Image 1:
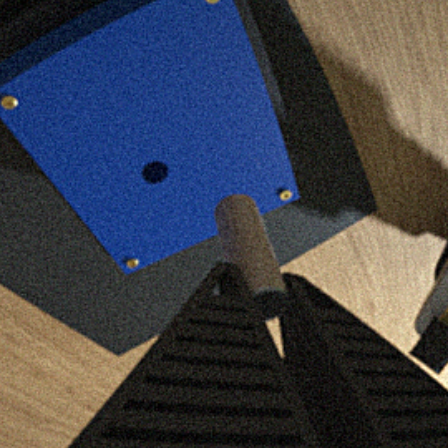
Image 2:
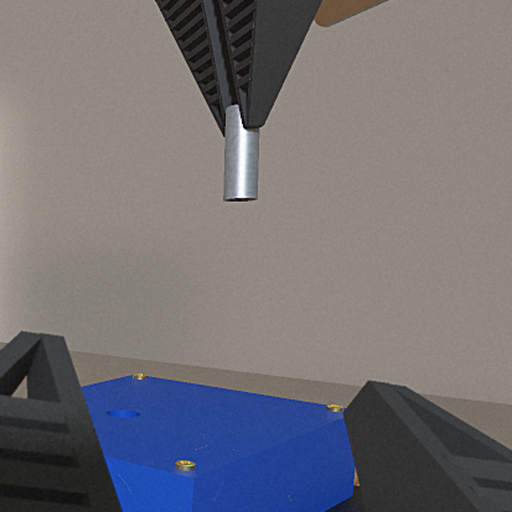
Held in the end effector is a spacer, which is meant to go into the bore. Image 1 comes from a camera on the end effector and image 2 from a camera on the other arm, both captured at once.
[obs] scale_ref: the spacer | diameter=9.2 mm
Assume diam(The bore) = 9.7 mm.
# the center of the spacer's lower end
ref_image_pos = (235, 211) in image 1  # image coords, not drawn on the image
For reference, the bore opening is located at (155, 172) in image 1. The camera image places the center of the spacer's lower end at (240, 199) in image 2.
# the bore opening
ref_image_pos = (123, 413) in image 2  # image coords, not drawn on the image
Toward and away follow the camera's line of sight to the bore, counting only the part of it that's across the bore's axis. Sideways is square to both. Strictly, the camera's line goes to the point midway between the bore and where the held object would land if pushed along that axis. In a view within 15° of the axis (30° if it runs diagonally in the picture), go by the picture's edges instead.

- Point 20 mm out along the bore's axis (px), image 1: (166, 207)
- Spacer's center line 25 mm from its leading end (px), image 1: (262, 302)
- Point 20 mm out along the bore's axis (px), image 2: (126, 346)
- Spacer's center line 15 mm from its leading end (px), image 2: (241, 146)
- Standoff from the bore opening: 61.7 mm
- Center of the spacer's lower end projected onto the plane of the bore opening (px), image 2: (225, 409)
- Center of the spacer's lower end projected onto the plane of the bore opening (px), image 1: (172, 89)
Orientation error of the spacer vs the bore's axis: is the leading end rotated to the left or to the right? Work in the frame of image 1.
Right
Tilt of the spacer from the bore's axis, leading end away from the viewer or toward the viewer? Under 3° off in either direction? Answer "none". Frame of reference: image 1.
Away
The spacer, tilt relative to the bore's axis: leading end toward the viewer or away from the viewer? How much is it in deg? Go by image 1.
Away, 4.4°
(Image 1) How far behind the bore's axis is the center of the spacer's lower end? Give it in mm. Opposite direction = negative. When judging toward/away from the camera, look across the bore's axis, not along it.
-27.9
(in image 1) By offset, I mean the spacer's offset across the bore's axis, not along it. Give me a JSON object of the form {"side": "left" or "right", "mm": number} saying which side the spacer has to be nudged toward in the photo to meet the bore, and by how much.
{"side": "left", "mm": 16.0}
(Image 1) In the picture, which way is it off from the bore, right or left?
right
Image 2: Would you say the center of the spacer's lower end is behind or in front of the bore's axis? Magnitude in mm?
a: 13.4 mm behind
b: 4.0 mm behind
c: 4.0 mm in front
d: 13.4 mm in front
a
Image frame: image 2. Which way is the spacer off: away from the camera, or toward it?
away
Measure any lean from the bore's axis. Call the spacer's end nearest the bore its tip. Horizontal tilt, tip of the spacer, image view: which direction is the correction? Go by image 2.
Left
